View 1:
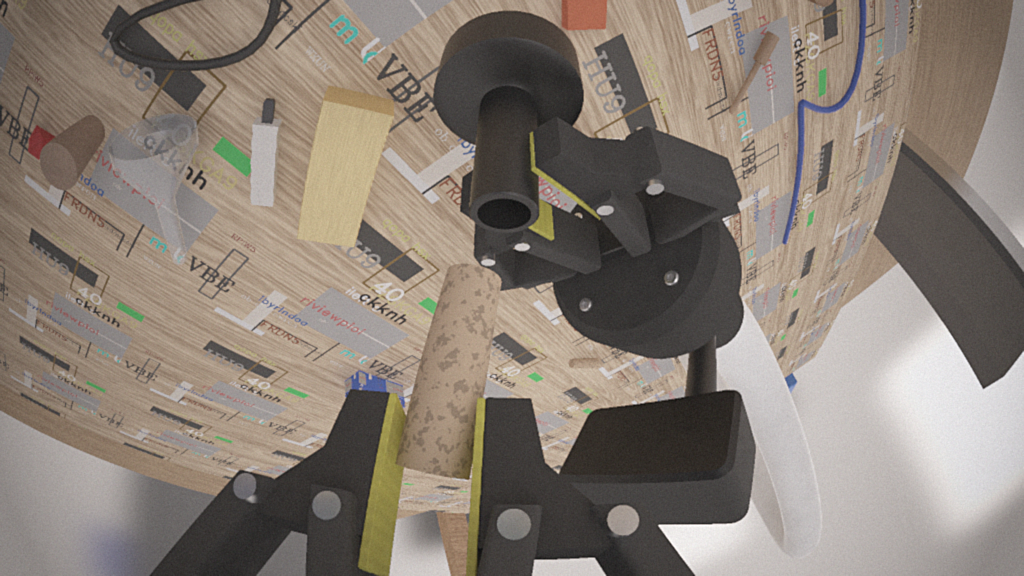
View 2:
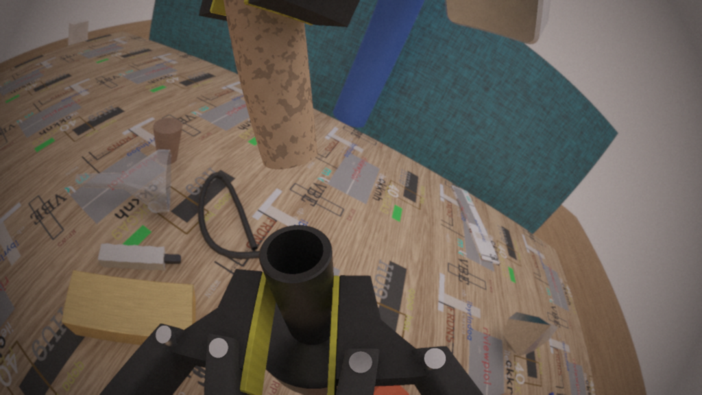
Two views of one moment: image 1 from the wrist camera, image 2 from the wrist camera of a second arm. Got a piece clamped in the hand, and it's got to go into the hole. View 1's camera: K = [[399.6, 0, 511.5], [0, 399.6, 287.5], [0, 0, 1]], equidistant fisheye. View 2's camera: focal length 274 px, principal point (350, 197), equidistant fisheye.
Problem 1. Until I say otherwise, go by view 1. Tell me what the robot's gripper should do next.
Tilt the piece's tail end 9° to the right, pivoting on its leading end. Shift the piece 5.9 mm to the right and 5.5 mm further from the camera. Then push it straight in.
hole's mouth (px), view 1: (504, 214)
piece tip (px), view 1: (474, 277)
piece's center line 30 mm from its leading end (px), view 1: (441, 425)
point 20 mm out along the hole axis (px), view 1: (501, 291)
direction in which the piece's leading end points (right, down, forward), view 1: [0.17, -0.90, 0.41]
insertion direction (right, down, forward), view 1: [0.02, -0.91, 0.41]
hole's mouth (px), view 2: (294, 250)
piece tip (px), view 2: (290, 155)
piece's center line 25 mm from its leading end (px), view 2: (267, 28)
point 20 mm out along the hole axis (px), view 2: (280, 178)
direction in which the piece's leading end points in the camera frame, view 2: [0.09, 0.82, 0.56]
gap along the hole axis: 19.6 mm
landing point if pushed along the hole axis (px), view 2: (300, 224)
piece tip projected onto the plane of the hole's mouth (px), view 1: (479, 199)
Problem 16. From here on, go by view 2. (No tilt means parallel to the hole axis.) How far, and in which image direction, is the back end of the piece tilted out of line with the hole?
4° to the left
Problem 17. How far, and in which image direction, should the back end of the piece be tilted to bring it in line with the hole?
4° to the right
